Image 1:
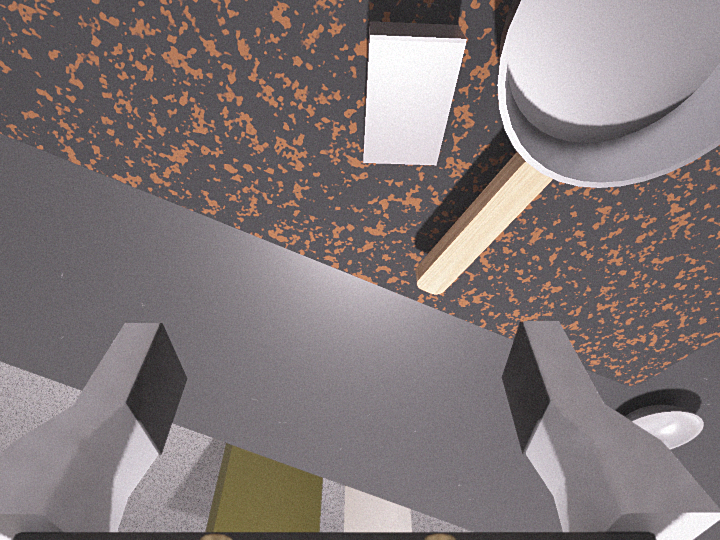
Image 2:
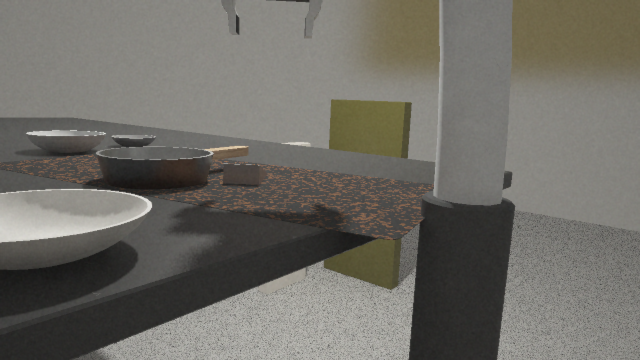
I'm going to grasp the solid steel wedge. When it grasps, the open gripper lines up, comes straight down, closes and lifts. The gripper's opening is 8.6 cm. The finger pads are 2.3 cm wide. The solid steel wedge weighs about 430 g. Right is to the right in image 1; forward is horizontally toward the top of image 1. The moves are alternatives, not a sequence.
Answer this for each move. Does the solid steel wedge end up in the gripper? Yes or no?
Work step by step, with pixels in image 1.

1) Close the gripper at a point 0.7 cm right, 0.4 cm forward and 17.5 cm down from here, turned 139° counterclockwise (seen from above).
Open fingertips: (299, 30) and (421, 135)
Their height above the table: 1.6 cm
Way in: clear.
The fingers overlap it by 0.6 cm from their tips.
They meet a corner or a slope.
That's too steep for friction to hold.
Answer: No

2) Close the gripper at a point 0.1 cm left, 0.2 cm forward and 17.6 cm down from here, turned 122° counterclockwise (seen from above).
Open fingertips: (302, 15) and (391, 151)
Their height above the table: 1.6 cm
Way in: clear.
The fingers overlap it by 0.3 cm from their tips.
They meet a corner or a slope.
That's too steep for friction to hold.
Answer: No
